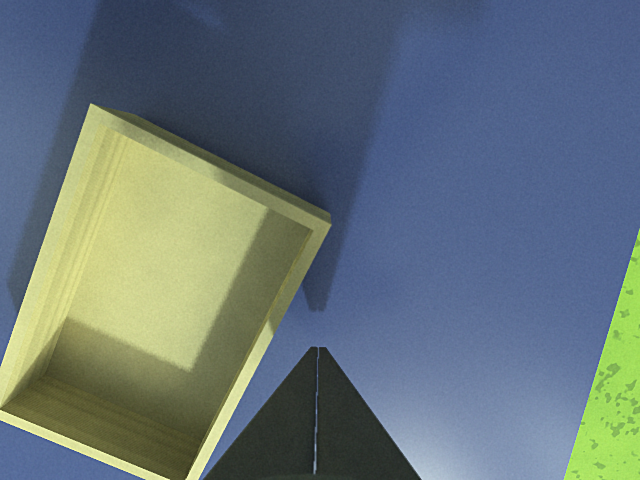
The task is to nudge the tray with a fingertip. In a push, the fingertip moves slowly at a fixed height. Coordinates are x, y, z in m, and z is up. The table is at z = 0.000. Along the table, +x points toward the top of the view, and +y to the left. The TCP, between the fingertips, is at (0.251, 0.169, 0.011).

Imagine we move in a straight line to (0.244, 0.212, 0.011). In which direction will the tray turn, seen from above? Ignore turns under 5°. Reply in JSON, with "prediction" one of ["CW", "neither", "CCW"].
{"prediction": "CW"}

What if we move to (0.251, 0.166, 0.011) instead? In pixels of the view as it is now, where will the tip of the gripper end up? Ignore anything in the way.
(325, 357)

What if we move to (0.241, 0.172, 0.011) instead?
(310, 380)
